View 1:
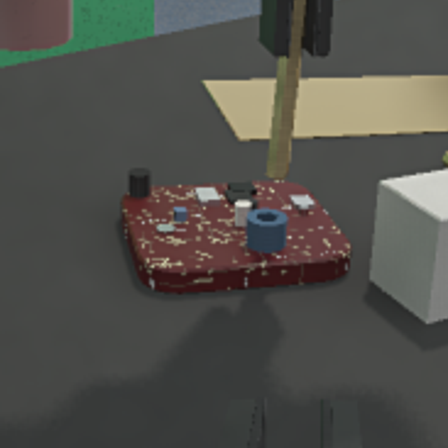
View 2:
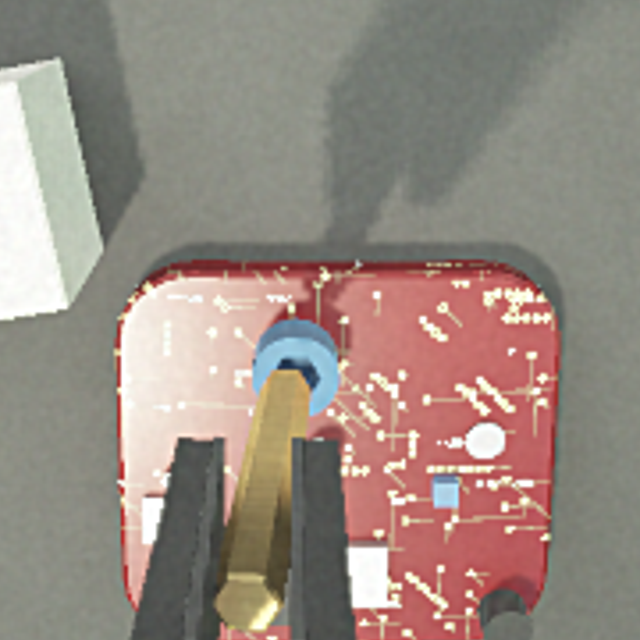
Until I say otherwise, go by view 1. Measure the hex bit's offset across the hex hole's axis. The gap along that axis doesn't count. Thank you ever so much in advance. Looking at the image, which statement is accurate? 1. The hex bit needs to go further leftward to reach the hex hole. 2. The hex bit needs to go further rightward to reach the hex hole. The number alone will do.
1

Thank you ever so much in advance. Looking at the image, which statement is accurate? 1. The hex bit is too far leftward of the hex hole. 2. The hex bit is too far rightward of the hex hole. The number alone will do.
2

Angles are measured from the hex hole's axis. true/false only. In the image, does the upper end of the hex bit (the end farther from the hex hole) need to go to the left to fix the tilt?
true

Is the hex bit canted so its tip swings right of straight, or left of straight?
Left

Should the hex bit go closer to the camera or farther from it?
Farther

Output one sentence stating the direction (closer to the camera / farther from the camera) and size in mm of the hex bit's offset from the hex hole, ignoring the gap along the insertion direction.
The hex bit is 2.8 mm closer to the camera.

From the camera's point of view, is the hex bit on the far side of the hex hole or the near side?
The near side
